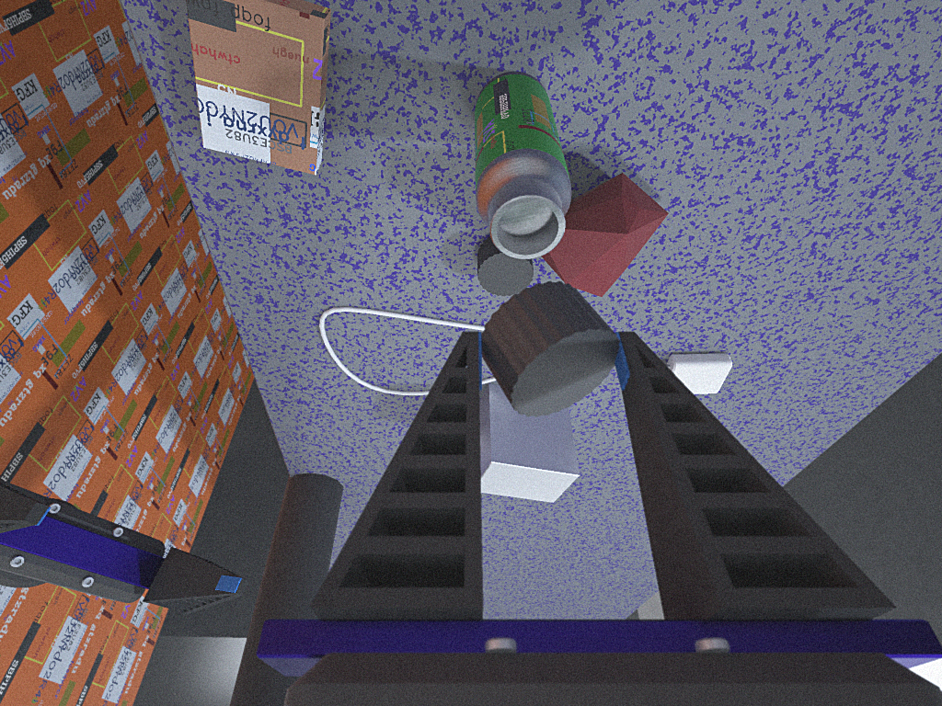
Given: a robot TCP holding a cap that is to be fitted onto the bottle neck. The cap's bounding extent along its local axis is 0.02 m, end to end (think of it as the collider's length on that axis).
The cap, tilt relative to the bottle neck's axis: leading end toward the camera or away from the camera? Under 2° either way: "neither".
Toward
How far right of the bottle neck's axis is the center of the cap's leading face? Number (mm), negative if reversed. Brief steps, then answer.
Leading end at (531, 327), bottle neck at (527, 229)
Gap along the axis ≈ 51.8 mm
Pushed straight on, it lands at (519, 226)
Its miss has a component of 7.1 px left
Scale that way ≈ 2.76 px/mm
Offset = 7.1 / 2.76 = 2.6 mm
Final answer: -2.6
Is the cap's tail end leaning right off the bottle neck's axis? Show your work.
Leading end at (531, 327)
20 mm back along its center line: (566, 375)
If it were straight, that would be at (537, 380)
The difference has a component of 29.9 px right
At about 3.74 px/mm, that's 29.9 / 3.74 = 8.0 mm
Its tail end leans asin(8.0 / 20) = 24° that way, so its leading end points left
Final answer: Yes
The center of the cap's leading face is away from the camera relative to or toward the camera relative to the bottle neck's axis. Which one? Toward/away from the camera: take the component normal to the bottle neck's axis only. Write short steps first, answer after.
Leading end at (531, 327), bottle neck at (527, 229)
Gap along the axis ≈ 51.8 mm
Pushed straight on, it lands at (519, 226)
Its miss has a component of 4.2 px toward the camera
Scale that way ≈ 2.31 px/mm
Offset = 4.2 / 2.31 = 1.8 mm
Final answer: Toward
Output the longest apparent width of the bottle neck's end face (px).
73 px
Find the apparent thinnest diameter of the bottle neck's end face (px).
60 px
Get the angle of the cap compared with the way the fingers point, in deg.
24°
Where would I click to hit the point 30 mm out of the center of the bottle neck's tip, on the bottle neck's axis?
(534, 283)
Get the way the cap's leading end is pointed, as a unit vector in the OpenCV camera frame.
[-0.41, -0.69, 0.60]
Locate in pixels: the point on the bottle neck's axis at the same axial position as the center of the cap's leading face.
(540, 330)
